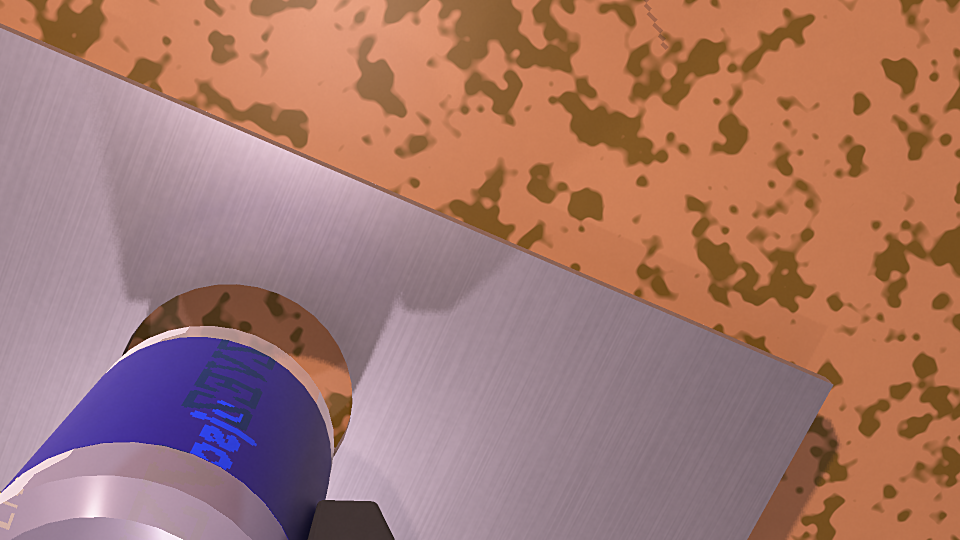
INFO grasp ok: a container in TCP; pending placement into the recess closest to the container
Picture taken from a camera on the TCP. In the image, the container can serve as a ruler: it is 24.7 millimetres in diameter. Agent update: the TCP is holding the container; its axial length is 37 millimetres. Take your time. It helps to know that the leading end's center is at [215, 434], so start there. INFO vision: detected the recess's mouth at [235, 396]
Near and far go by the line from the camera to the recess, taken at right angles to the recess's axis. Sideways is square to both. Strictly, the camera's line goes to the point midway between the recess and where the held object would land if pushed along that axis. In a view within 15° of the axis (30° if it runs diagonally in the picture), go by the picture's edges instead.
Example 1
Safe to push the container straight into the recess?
Yes. It's lined up and straight, so push it straight in.
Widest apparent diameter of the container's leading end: 204 px
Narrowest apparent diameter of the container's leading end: 184 px
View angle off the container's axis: 26°
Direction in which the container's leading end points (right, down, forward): [-0.04, -0.25, 0.97]
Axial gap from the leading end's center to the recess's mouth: 11.3 mm
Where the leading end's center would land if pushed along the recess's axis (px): [235, 394]
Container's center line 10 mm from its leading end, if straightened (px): [193, 478]
